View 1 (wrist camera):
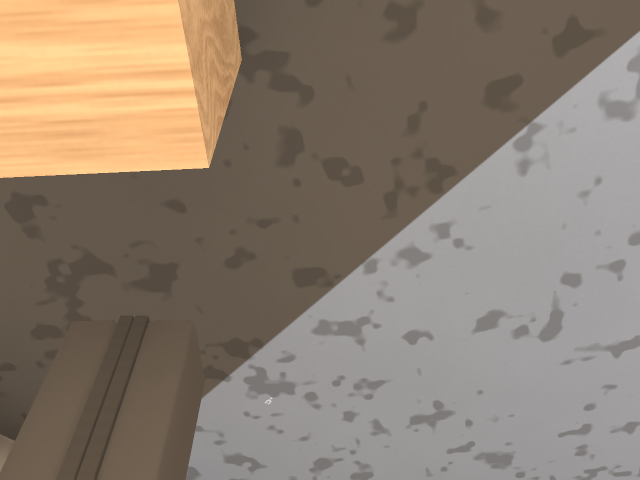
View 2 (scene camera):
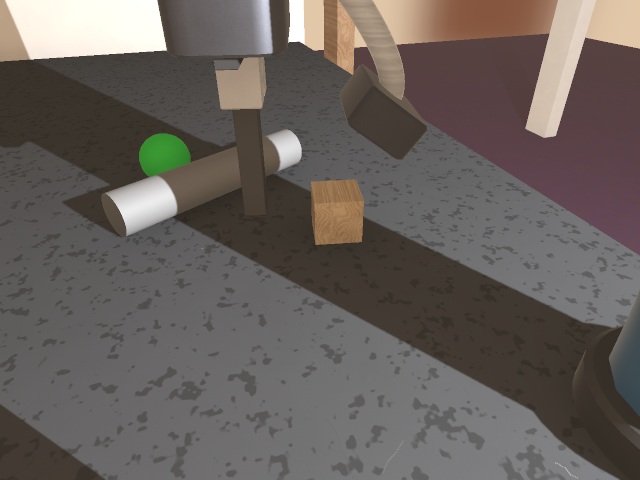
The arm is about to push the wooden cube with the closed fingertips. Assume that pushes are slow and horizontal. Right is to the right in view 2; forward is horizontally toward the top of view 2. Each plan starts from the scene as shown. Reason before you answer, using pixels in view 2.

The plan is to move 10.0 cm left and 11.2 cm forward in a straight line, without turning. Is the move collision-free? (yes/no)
Path of the gripper's tip: (256, 210) to (164, 152)
Height above the table: 2.0 cm to 2.0 cm
After 4.8 cm, a finger hits the plastic rod at (214, 181).
Answer: no

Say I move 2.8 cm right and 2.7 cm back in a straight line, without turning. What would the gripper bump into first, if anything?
Path of the gripper's tip: (256, 210) to (293, 229)
Height above the table: 2.0 cm to 2.0 cm
Nothing is in the way.
Answer: Nothing

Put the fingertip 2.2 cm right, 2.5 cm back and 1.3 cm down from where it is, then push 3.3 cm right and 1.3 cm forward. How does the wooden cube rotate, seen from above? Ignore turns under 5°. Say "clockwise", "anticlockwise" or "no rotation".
Center of mass: (336, 211)
Path: (285, 244) to (332, 233)
Looking along the push, its line passes 1.2 cm right of the center of mass.
Pushing on the right turns it counterclockwise.
Answer: anticlockwise
